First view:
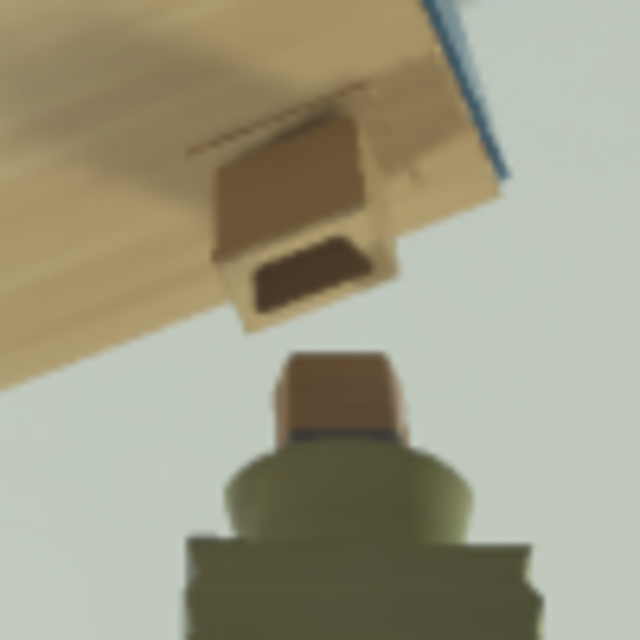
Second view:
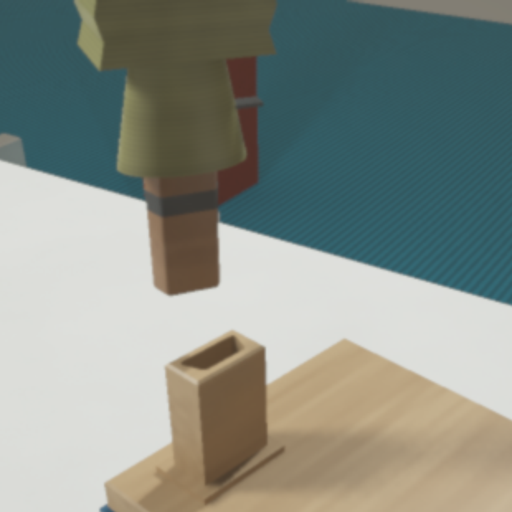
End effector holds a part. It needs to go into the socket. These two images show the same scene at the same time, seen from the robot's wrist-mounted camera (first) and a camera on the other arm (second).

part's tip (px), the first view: (338, 371)
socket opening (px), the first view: (306, 272)
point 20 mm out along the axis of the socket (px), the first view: (314, 402)
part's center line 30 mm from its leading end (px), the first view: (356, 607)
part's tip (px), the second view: (190, 286)
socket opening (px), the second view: (215, 353)
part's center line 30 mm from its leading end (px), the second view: (177, 63)
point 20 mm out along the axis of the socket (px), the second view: (208, 225)
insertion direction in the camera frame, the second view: [-0.02, 0.80, 0.59]
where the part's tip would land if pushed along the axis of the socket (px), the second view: (194, 345)
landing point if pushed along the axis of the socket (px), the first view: (332, 310)
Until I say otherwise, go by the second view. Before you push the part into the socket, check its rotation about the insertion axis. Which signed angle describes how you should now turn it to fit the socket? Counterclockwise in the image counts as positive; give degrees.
+23°
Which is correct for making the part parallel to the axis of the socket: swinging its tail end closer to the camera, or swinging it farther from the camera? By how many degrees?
farther, 1°
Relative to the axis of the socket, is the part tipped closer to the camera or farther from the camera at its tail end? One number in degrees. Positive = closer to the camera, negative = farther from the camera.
1
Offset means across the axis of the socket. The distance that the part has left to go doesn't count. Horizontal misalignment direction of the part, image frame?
left
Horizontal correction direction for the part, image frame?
right
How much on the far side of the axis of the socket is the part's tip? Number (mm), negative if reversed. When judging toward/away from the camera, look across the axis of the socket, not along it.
3
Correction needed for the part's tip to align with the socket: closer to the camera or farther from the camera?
closer
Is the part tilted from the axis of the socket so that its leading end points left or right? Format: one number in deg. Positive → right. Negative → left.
-1
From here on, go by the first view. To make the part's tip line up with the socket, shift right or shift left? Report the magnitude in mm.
left, 2 mm
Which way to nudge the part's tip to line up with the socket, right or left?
left
